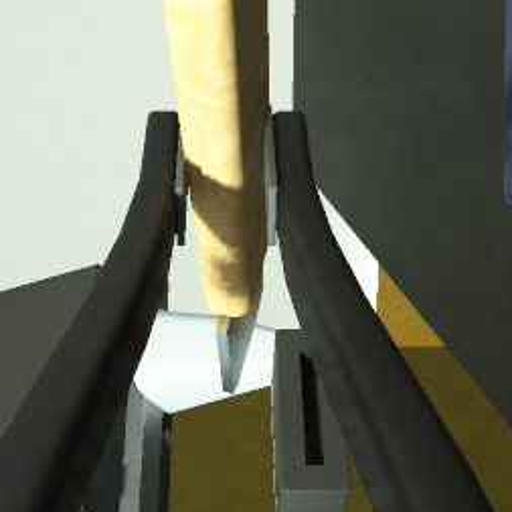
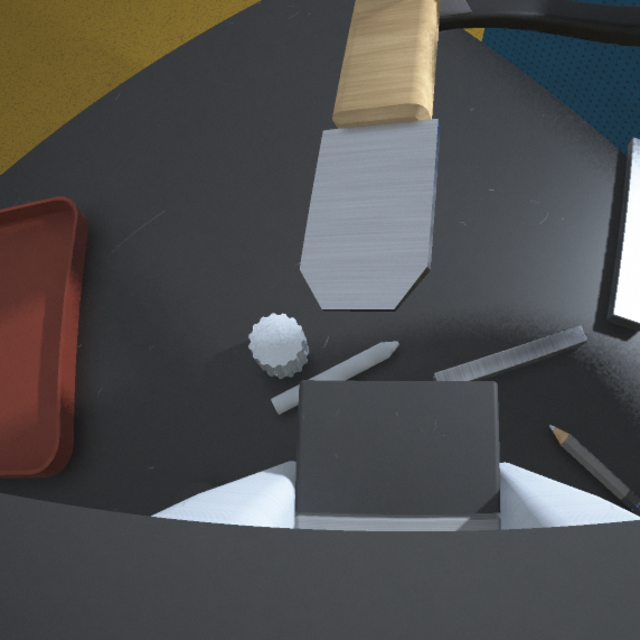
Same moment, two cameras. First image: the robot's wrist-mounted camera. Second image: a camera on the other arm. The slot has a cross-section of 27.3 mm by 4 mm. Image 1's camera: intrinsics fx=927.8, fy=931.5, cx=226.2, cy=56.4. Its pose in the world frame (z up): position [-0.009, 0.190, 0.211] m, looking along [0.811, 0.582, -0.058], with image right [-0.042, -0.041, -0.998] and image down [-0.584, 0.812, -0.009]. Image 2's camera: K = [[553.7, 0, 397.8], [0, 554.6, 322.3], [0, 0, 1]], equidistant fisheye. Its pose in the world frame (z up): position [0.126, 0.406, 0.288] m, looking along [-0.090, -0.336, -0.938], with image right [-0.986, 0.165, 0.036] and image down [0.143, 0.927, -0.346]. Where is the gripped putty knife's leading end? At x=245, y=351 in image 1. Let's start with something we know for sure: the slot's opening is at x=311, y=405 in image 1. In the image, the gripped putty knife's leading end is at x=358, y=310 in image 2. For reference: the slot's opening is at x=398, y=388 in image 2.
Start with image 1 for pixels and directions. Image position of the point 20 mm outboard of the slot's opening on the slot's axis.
x=317, y=365

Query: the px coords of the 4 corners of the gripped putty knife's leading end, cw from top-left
x=250, y=322, x=255, y=323, x=239, y=381, x=234, y=380

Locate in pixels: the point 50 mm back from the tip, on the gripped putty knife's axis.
x=237, y=245

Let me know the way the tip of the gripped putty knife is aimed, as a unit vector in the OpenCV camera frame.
[0.04, 0.64, 0.77]

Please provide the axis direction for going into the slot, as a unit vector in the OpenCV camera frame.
[0.00, 0.70, 0.71]

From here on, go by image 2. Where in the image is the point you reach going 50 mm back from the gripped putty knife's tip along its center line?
x=384, y=92

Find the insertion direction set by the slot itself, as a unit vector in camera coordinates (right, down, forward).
[-0.01, 0.95, -0.30]

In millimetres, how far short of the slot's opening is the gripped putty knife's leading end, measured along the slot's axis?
12 mm

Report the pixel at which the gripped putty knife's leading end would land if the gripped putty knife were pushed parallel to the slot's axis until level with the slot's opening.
x=356, y=371

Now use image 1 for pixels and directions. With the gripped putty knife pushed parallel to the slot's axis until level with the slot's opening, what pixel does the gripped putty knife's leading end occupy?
x=244, y=374

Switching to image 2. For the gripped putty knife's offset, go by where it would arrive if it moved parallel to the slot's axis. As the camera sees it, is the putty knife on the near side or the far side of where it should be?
the near side

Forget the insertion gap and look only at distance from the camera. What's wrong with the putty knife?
Too close to the camera.

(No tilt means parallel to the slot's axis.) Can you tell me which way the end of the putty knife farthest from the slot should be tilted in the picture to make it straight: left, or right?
Left

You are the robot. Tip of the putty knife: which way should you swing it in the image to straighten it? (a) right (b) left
a

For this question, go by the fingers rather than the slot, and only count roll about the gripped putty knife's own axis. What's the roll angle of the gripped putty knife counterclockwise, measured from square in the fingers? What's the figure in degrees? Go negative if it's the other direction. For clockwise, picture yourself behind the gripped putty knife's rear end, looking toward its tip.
-16

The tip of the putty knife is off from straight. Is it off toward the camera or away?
away

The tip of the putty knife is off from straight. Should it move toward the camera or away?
toward

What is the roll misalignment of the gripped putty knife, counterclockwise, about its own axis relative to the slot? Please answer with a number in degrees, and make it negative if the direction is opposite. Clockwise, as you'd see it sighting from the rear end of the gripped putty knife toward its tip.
-16

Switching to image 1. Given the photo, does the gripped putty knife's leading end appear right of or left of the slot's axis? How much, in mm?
left, 16 mm
